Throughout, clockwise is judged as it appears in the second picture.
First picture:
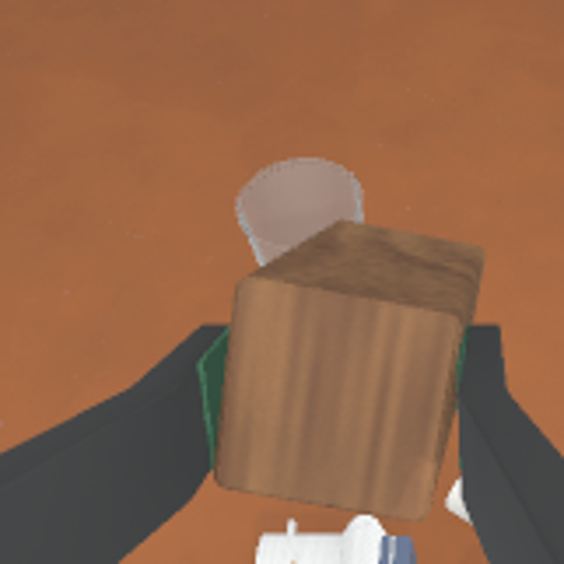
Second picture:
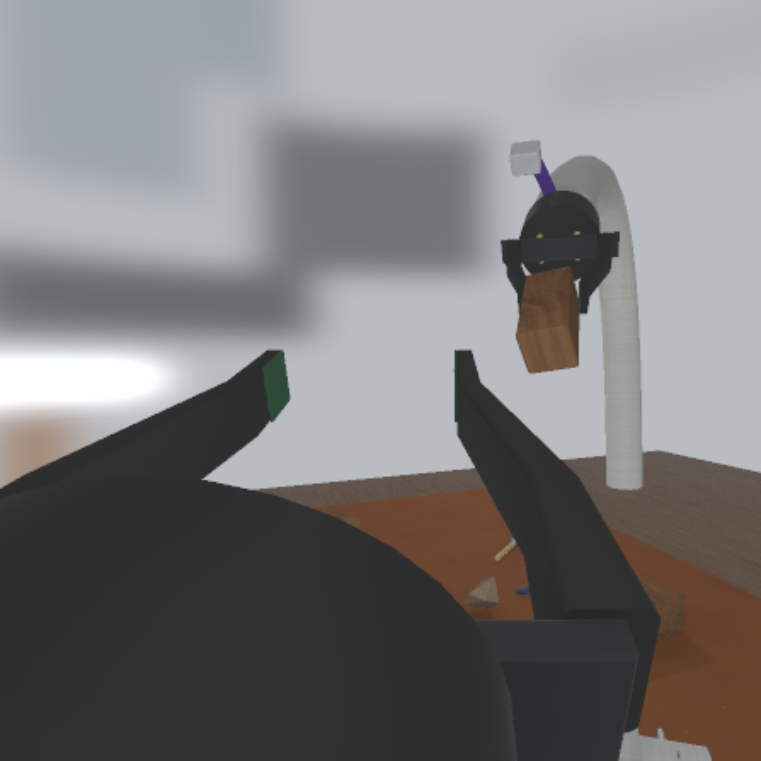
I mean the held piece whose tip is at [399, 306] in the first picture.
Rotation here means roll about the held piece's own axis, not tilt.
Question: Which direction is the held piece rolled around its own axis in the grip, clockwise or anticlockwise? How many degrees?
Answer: 11° anticlockwise
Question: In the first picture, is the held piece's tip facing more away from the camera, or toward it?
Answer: away
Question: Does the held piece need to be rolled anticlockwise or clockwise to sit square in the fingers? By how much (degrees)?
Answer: 11° clockwise
